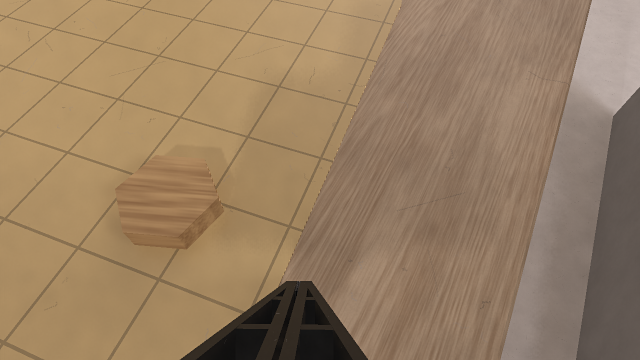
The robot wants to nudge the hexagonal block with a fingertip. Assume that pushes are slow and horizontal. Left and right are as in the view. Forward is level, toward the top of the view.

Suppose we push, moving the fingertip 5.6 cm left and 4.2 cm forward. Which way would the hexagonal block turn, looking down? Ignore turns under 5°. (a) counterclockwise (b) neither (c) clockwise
b
